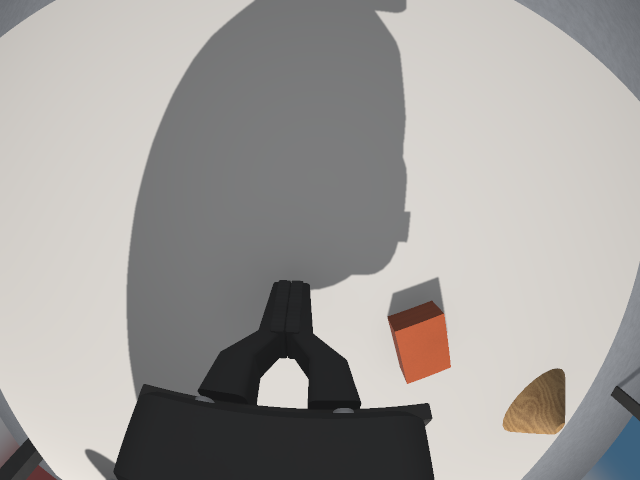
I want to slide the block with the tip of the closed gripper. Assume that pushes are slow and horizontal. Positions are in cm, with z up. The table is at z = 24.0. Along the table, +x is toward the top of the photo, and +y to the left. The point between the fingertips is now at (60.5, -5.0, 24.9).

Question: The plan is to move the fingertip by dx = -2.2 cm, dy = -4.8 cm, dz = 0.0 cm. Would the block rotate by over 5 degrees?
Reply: Yes.
